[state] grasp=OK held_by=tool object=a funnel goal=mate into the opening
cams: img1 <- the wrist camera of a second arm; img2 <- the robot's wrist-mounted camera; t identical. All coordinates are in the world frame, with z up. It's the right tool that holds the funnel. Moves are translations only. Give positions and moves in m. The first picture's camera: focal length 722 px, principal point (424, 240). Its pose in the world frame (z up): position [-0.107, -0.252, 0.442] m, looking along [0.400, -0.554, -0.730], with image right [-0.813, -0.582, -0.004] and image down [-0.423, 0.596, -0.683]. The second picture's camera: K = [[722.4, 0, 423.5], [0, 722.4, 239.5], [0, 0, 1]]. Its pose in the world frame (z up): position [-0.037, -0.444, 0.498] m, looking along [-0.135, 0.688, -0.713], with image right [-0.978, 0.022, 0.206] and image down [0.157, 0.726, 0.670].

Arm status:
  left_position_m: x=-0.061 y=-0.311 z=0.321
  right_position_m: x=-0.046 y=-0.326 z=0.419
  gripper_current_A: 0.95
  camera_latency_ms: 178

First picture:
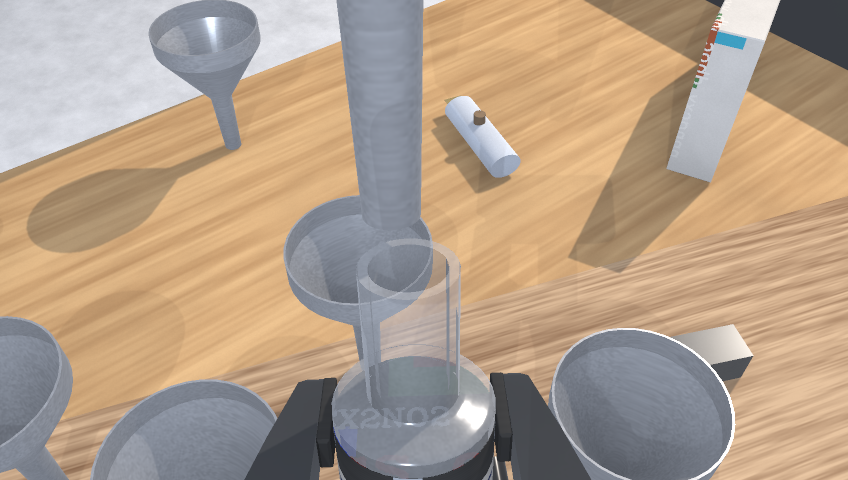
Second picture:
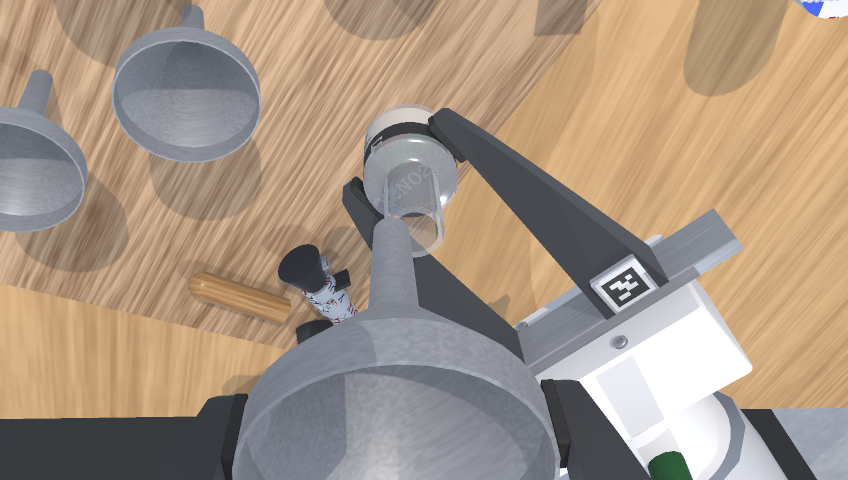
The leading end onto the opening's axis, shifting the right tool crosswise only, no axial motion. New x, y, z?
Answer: x=-0.052 y=-0.322 z=0.421
